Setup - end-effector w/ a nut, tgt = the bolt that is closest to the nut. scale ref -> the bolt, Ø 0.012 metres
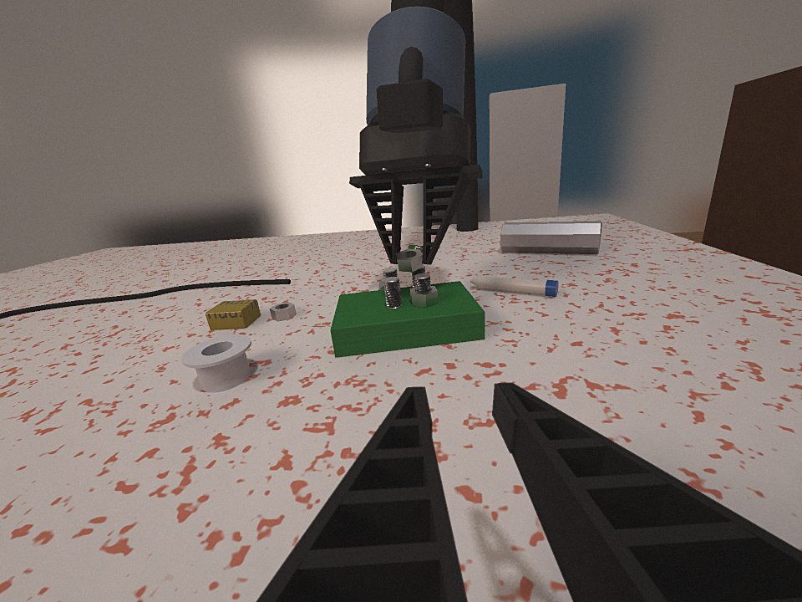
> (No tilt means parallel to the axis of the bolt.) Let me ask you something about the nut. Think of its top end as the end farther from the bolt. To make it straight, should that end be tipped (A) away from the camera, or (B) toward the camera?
A

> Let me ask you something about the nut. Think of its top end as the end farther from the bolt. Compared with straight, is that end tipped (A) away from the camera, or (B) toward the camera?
B

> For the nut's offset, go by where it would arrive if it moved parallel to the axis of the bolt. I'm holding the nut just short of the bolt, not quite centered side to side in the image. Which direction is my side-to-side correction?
Rightward.
